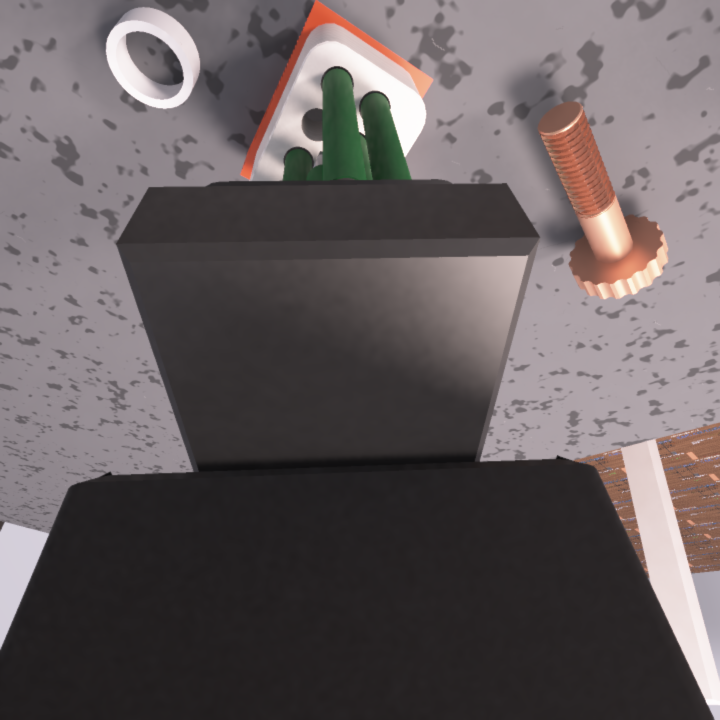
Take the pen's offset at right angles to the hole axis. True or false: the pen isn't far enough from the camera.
True
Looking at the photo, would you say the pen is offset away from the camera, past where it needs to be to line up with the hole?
No
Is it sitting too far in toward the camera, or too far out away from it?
Too far in toward the camera
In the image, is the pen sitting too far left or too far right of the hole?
Right
